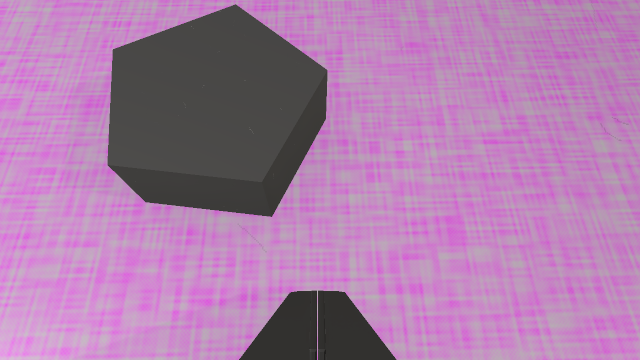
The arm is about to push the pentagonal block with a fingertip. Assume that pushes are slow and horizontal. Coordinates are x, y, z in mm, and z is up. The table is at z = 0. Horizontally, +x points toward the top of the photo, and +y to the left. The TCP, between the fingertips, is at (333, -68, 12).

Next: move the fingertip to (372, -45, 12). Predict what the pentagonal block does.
It slides along with almost no turn.
